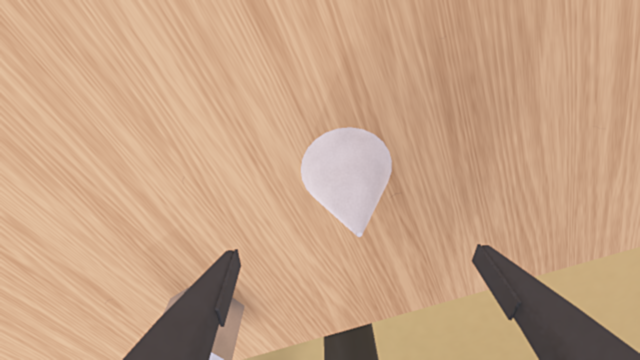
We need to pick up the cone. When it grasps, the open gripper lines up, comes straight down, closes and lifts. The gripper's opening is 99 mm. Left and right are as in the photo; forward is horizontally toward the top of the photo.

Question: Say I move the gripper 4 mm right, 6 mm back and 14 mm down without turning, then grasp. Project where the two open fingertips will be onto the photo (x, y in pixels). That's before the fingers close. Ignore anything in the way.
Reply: (257, 244) and (464, 240)

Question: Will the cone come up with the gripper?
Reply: No.

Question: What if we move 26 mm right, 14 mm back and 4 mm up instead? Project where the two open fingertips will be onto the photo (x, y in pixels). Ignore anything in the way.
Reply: (301, 286) and (527, 281)

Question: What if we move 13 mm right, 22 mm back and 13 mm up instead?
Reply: (270, 317) and (504, 312)

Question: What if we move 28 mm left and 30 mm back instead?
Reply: (189, 304) and (398, 299)

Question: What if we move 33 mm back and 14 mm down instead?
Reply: (254, 283) and (444, 279)

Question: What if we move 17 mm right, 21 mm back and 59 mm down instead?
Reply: (292, 212) and (447, 209)

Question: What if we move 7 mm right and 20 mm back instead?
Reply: (261, 288) and (477, 283)

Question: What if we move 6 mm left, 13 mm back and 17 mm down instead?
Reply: (238, 251) and (438, 247)
